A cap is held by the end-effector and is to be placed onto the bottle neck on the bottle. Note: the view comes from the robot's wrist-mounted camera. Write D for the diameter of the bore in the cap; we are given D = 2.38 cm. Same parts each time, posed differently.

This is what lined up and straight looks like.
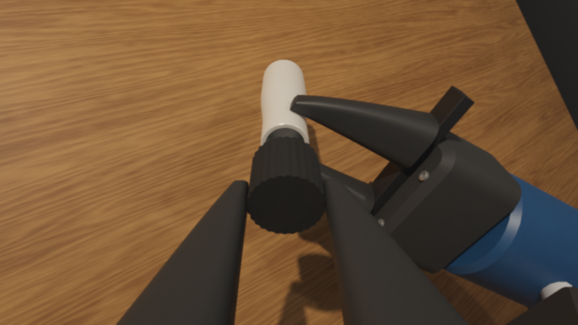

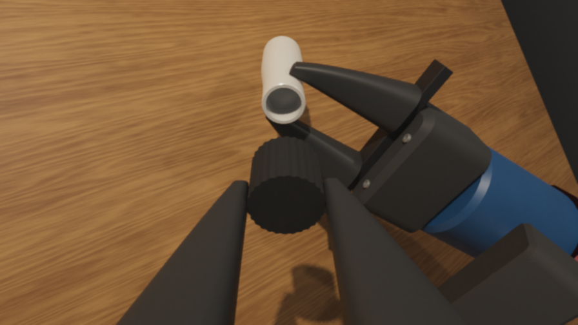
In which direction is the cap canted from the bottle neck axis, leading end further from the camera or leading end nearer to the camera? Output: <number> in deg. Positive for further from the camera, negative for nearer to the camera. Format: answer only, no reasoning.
0

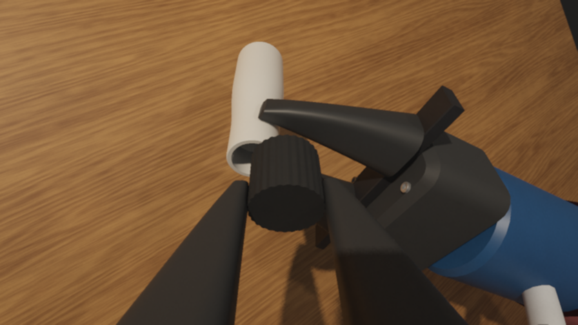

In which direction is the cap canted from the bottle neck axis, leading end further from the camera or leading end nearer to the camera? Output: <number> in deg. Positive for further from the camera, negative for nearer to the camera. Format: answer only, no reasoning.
0

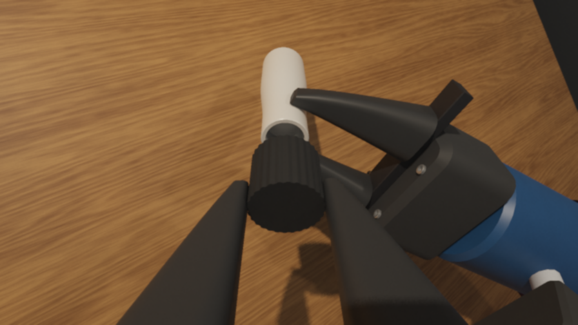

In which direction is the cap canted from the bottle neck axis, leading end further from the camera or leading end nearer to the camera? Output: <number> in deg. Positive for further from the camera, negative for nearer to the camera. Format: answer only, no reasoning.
-3

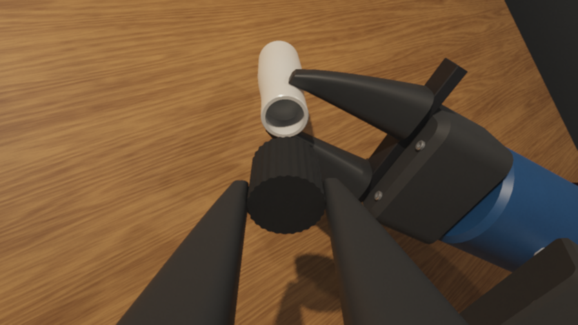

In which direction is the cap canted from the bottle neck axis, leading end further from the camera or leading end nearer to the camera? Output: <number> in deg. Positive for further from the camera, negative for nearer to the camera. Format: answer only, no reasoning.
0

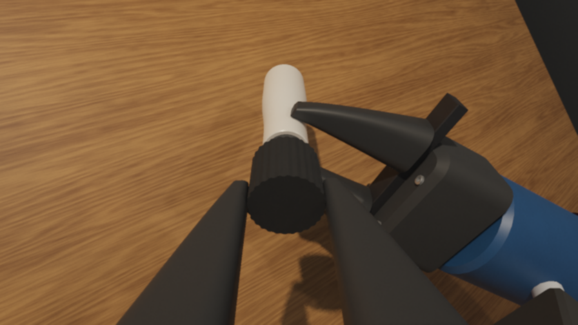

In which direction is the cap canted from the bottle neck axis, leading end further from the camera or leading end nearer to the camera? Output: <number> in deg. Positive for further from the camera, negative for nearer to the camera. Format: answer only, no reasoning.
1
